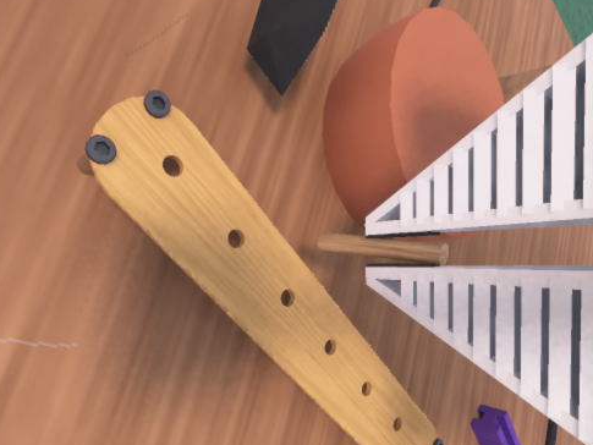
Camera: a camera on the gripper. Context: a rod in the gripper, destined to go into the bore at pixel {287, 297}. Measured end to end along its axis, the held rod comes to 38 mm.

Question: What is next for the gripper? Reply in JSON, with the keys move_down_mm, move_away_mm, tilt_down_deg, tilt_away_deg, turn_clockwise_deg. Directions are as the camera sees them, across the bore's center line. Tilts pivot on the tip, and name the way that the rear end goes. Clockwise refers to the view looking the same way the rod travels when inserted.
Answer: {"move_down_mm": 17.4, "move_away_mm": -4.5, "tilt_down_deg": -9, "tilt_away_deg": -8, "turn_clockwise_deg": 0}

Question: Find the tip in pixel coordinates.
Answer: (318, 240)

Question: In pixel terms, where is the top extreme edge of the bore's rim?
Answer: (287, 289)

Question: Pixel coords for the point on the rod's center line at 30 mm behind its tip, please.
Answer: (411, 251)

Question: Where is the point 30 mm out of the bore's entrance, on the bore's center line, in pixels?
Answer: (361, 303)

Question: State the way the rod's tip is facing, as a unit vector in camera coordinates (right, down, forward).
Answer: [-0.70, -0.15, 0.70]

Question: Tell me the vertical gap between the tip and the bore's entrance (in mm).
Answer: 9.6 mm

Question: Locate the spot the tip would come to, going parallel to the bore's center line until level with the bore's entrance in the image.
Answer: (297, 242)
